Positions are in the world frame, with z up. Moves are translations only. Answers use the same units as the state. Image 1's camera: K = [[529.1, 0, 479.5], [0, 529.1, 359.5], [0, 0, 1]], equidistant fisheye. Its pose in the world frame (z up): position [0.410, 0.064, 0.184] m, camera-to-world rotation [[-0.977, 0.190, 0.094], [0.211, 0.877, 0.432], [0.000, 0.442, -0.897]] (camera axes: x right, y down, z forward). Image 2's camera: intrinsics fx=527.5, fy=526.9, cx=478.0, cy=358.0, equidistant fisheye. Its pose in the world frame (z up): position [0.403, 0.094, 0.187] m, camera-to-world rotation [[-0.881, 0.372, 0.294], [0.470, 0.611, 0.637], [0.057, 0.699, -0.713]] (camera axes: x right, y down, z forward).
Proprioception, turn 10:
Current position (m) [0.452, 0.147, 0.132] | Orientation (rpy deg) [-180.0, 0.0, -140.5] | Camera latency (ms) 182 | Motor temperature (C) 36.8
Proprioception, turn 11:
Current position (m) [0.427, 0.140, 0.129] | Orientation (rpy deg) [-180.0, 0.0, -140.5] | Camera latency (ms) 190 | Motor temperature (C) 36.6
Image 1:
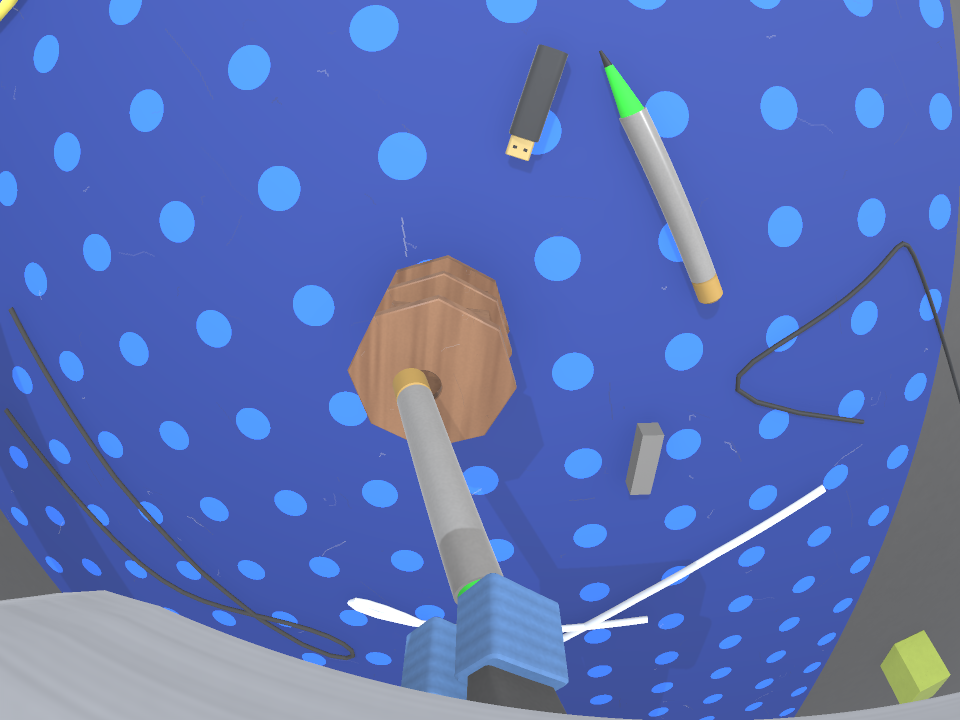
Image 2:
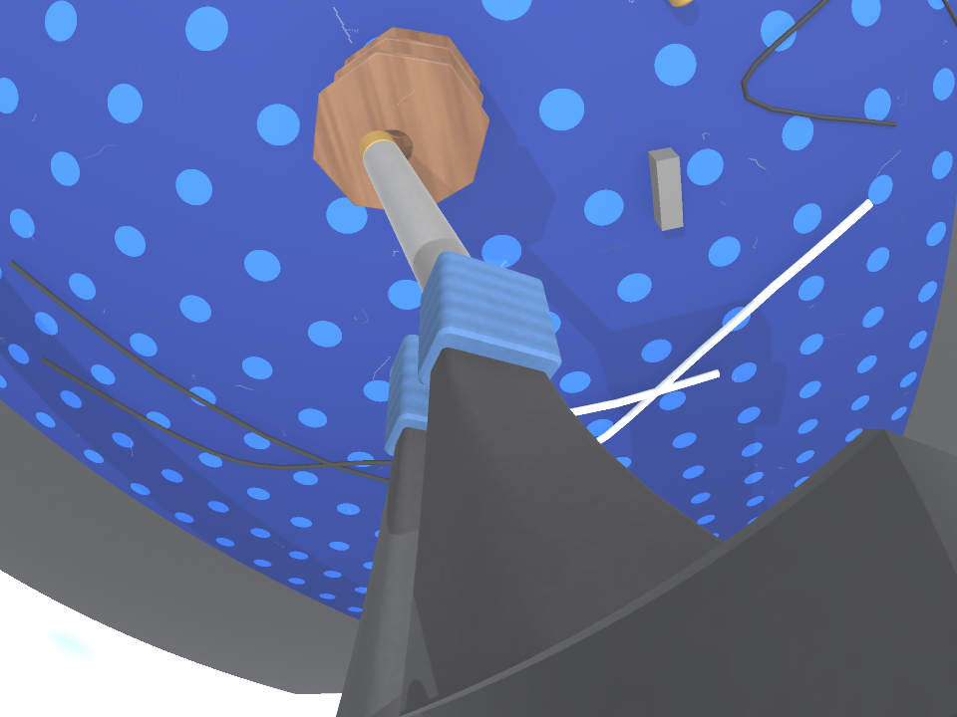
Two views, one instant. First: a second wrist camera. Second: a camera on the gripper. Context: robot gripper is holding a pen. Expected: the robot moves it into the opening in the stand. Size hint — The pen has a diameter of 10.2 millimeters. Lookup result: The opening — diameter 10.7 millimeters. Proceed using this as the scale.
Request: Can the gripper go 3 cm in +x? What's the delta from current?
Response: [0.030, 0.000, 0.000]
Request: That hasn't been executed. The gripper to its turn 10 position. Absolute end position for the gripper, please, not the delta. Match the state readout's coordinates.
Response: [0.452, 0.147, 0.132]
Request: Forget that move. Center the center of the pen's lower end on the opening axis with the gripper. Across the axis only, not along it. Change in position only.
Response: [-0.003, 0.003, 0.000]
